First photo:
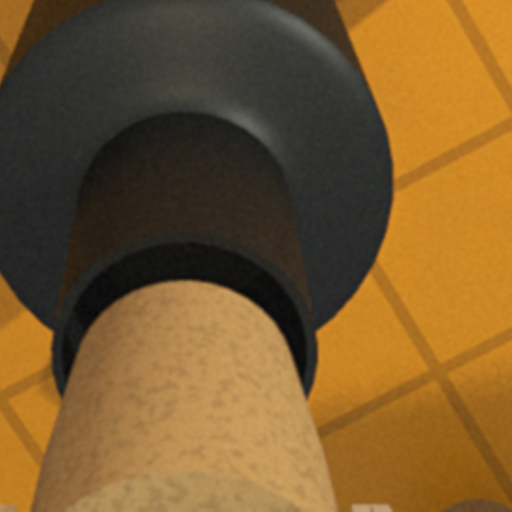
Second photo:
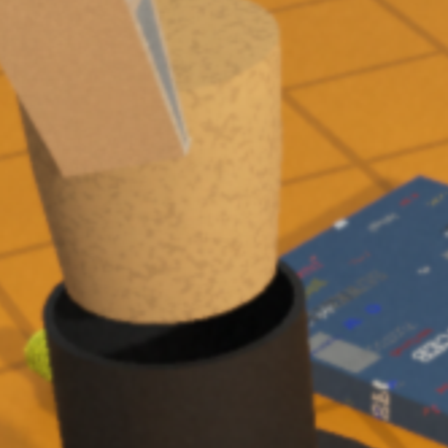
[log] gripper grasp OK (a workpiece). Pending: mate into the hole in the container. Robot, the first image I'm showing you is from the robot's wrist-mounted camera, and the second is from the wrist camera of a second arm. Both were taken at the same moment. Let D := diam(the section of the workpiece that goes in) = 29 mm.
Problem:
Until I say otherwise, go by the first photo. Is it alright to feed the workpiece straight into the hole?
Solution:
Yes. It's lined up and straight, so guide it straight in.
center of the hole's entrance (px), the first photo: (184, 355)
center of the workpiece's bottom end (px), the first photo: (183, 382)
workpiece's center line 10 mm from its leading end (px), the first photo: (183, 449)
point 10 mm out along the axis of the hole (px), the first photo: (184, 418)
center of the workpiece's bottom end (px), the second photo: (170, 269)
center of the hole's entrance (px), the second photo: (174, 302)
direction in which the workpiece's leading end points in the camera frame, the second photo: [0.01, 0.84, 0.55]
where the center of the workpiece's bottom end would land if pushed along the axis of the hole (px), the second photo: (174, 301)
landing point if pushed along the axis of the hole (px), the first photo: (183, 355)
